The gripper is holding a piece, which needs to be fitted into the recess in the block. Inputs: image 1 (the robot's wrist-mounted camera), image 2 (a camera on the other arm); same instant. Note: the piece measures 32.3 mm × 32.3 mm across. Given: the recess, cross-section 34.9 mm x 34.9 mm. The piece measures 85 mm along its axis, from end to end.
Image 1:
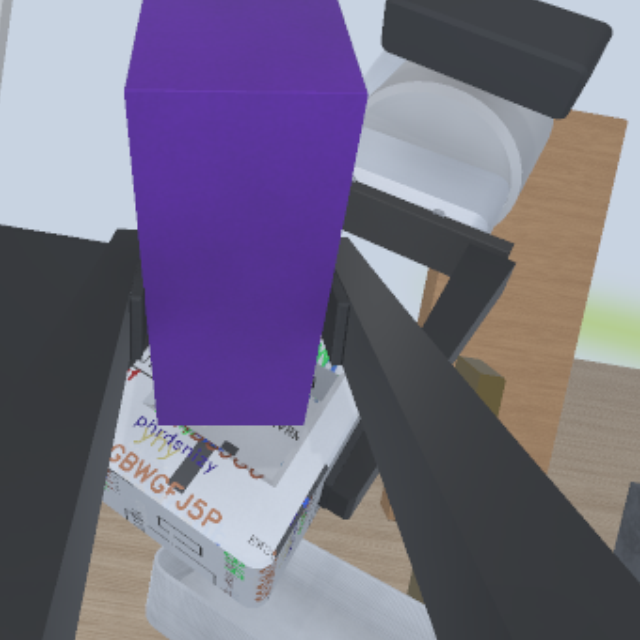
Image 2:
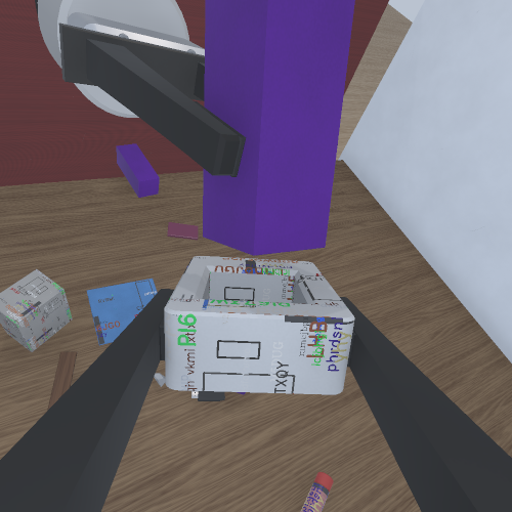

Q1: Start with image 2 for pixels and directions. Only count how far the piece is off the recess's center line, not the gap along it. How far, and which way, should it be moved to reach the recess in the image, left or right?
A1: 2.0 mm left
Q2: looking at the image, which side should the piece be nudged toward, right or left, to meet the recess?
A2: left
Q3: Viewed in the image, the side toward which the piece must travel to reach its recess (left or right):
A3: Left
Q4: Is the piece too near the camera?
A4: No
